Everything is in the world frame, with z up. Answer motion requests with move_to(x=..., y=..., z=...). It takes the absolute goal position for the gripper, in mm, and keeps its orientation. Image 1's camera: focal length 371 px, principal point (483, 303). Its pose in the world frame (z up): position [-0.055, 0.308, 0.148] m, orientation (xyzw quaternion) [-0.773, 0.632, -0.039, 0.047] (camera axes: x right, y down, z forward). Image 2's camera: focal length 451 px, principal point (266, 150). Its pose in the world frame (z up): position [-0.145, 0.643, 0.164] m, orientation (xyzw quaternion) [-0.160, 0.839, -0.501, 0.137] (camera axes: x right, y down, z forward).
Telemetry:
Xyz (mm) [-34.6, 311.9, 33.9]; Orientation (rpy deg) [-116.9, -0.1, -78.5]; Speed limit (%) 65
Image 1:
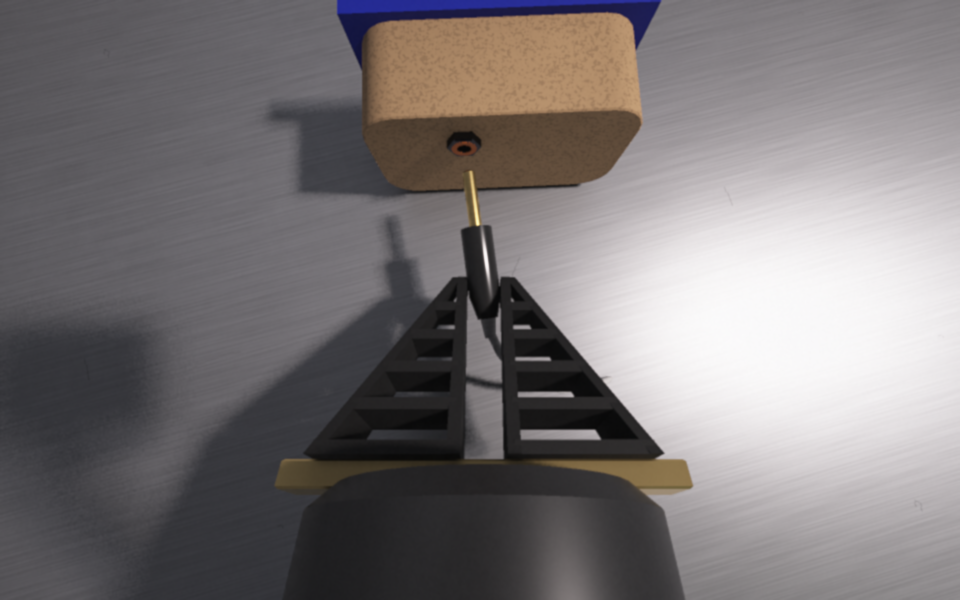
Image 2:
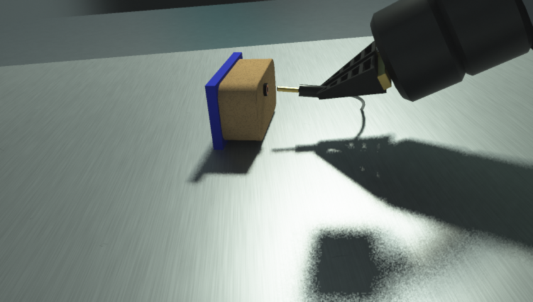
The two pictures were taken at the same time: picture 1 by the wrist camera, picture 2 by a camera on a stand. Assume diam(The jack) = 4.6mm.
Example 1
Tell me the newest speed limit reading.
65%
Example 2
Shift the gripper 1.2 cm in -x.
move_to(x=-46.6, y=311.9, z=33.9)
